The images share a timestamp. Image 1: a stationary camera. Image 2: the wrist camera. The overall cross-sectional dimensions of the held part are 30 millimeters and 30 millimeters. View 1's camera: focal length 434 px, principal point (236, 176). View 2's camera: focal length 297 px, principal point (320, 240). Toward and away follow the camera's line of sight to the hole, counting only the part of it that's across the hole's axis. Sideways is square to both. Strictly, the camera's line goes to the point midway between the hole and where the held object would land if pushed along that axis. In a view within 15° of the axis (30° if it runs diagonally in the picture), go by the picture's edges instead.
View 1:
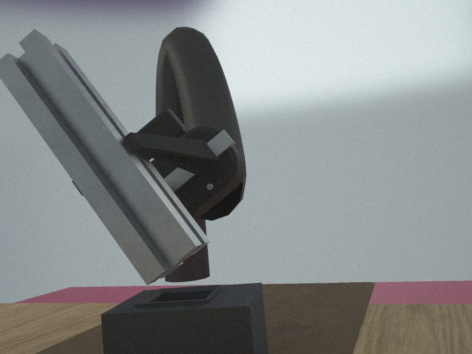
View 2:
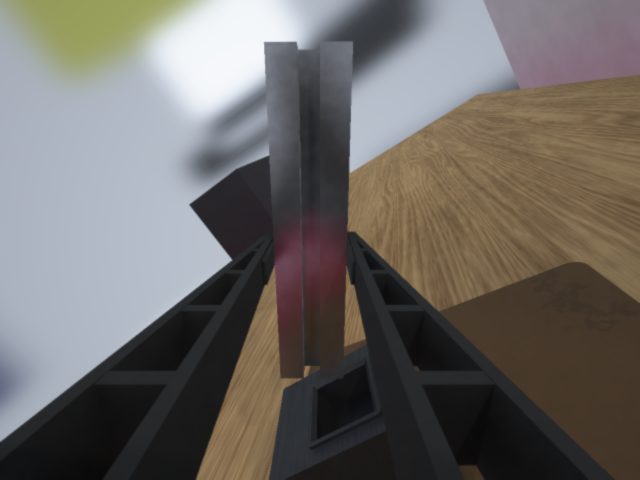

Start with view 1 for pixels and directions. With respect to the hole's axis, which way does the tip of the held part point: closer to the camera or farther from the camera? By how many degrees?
12 degrees closer
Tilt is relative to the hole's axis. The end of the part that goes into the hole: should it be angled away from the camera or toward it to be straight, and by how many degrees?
Away from the camera, 12°
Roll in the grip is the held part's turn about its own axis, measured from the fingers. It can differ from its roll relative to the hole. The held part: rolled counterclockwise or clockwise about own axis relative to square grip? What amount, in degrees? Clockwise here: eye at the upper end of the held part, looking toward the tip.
0 degrees
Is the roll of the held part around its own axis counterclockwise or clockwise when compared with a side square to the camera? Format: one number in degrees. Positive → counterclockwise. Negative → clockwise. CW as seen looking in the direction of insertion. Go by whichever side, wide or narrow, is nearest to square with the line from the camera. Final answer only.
-17
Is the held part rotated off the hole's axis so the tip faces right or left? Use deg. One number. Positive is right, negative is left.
31
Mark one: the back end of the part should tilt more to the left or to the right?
right
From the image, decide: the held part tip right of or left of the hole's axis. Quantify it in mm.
1 mm right
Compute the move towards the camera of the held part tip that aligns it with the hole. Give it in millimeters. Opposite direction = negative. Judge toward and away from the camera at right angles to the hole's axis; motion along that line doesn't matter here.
-14
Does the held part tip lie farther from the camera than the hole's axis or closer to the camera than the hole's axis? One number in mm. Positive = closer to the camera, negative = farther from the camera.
14
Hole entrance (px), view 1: (181, 293)
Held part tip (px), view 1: (180, 262)
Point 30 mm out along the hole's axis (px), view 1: (176, 236)
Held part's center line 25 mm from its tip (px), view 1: (151, 222)
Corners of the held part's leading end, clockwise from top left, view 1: (147, 285), (196, 246), (210, 241), (167, 275)
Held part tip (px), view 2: (312, 357)
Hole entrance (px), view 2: (340, 396)
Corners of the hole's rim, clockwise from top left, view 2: (315, 386), (362, 361), (372, 408), (314, 436)
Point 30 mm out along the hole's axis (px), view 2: (306, 352)
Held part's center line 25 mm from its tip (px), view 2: (312, 315)
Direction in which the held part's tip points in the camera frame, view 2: [0.00, 0.95, 0.31]
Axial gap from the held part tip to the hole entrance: 18 mm
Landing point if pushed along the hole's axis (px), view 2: (331, 381)
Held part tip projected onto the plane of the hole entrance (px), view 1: (183, 298)
